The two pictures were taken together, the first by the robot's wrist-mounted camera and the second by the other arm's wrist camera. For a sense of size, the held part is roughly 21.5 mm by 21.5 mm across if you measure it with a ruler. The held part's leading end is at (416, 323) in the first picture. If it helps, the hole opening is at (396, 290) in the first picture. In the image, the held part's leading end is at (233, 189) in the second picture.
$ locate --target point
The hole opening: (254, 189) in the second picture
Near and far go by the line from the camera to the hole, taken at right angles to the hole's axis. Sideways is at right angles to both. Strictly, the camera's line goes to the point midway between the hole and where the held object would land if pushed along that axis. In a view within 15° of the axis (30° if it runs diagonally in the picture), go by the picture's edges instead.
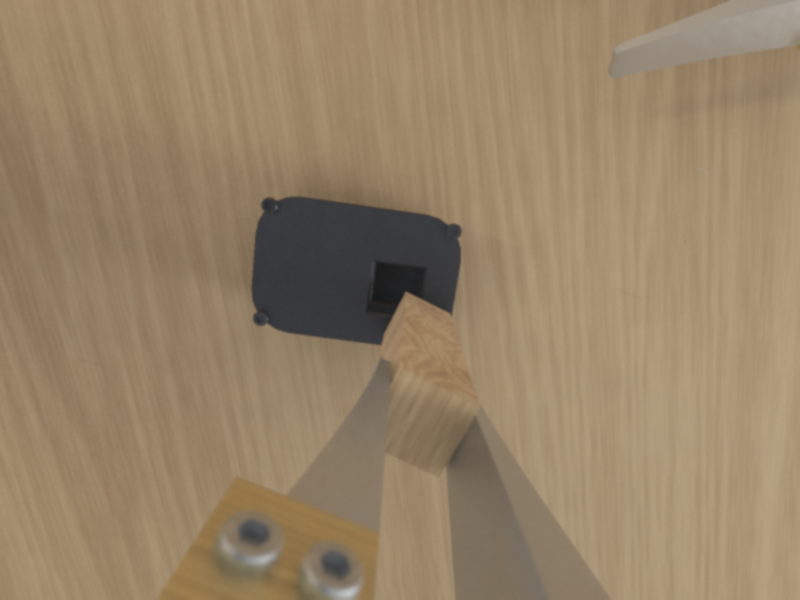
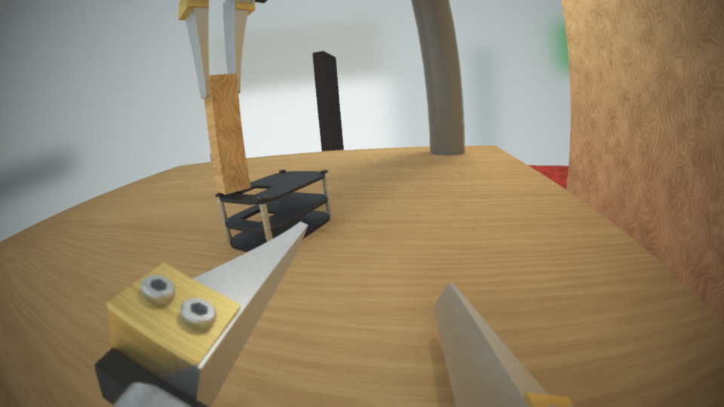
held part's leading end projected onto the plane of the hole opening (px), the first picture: (416, 322)
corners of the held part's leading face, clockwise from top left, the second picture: (217, 191), (240, 185), (250, 187), (225, 194)
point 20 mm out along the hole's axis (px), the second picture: (250, 164)

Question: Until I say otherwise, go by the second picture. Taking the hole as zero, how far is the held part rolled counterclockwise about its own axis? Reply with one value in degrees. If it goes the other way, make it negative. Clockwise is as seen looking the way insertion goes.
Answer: -19

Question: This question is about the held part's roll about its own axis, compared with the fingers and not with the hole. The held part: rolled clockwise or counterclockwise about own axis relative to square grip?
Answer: clockwise

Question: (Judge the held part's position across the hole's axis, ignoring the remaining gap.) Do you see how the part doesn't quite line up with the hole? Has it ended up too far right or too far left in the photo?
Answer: It's ended up too far left.

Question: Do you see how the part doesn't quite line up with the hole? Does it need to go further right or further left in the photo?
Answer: It needs to go further right.
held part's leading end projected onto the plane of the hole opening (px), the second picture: (234, 192)
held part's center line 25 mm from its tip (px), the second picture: (228, 158)

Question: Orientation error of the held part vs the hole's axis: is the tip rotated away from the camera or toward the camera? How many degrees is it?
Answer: 2° toward

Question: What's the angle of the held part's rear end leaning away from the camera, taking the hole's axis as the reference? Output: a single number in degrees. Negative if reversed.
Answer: 2
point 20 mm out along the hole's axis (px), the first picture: (396, 299)
